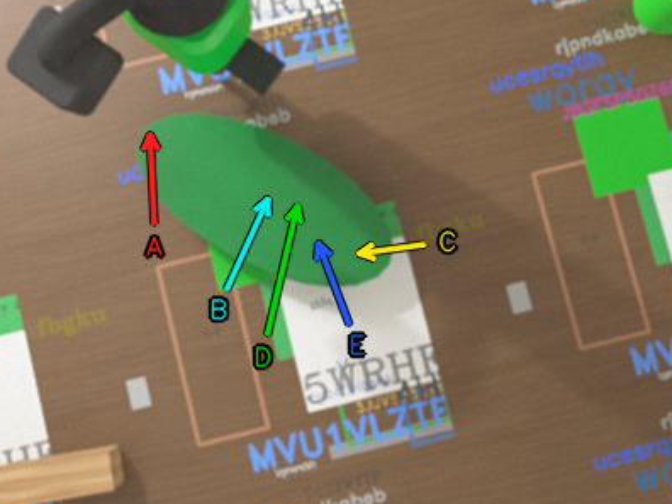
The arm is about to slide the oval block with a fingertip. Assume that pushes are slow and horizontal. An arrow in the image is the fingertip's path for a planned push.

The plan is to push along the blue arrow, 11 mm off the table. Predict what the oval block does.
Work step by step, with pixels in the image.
The push goes from [349, 323] to [318, 243].
In the image, it goes mostly up.
The center of mass is at [265, 201].
The push's line passes right of the center of mass.
Pushing up, right of the center of mass, turns it counterclockwise.
Answer: It slides, and turns counterclockwise by about 15° (seen from above).
